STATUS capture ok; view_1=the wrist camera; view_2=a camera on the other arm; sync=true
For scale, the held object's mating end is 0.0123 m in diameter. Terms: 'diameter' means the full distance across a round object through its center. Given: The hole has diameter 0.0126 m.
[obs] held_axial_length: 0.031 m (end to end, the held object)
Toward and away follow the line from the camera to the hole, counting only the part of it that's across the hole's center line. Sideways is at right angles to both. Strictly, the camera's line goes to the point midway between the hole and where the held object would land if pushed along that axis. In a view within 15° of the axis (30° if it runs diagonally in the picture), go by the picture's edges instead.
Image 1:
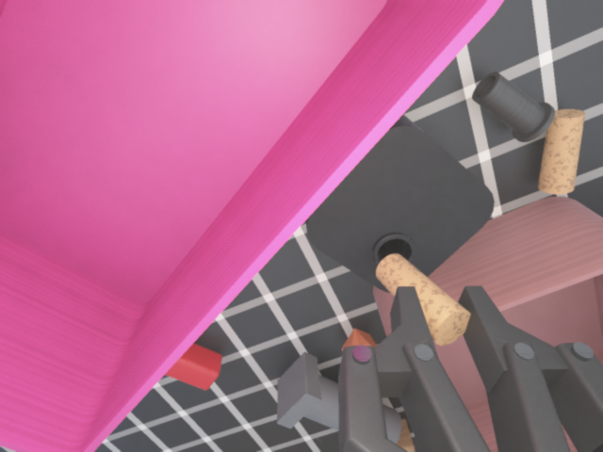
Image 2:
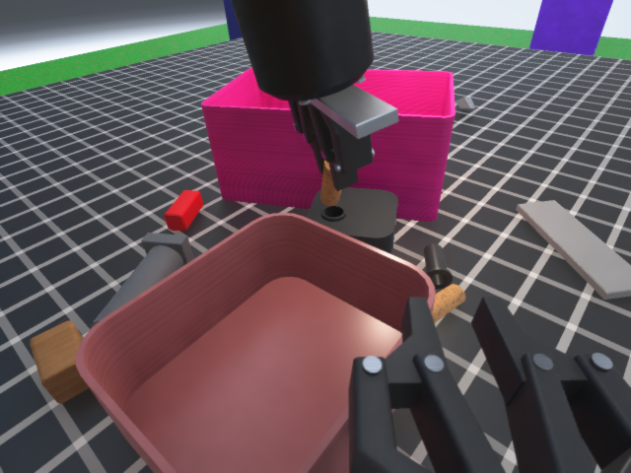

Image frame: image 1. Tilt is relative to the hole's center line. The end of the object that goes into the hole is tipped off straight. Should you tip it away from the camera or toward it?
away
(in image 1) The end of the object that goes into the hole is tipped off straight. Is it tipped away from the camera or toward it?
toward
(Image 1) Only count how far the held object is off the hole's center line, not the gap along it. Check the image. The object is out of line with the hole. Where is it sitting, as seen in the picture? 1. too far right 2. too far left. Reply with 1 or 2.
2
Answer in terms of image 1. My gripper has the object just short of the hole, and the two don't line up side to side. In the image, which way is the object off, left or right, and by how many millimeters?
Left, 3.5 mm
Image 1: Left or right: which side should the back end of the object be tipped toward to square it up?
Left
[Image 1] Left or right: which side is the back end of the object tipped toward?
Right
